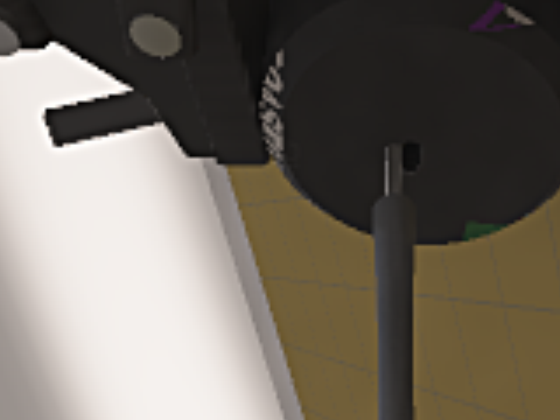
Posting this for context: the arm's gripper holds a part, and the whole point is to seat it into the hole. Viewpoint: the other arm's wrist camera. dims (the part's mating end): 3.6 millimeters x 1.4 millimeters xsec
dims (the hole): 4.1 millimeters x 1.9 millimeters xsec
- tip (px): [393, 156]
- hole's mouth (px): [411, 158]
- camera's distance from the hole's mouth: 11.7 cm
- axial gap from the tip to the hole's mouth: 2.2 mm
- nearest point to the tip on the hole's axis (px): [410, 174]
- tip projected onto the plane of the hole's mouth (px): [393, 139]
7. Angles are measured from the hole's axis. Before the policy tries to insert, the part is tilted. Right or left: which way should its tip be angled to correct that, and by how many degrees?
Right, 2 degrees
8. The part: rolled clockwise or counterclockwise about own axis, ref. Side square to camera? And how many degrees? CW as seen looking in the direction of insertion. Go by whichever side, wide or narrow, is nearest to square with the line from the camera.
Unclear from this view: somewhere between 13 degrees clockwise and 20 degrees counterclockwise. I'd look again from closer, or from another side.
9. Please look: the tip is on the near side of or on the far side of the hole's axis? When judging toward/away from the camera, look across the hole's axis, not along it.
near side
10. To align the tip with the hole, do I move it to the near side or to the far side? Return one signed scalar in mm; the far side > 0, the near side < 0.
2.5
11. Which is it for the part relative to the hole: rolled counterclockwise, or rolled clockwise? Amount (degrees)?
Can't tell exactly from this view: probably between 13 degrees clockwise and 20 degrees counterclockwise. A closer look or another angle would help.
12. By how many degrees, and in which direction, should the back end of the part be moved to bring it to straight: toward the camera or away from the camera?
3°, toward the camera
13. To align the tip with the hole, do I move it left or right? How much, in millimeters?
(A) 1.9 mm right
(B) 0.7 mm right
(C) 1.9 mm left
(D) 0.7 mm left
A
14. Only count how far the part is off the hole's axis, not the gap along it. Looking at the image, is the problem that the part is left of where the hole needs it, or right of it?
It's left of it.
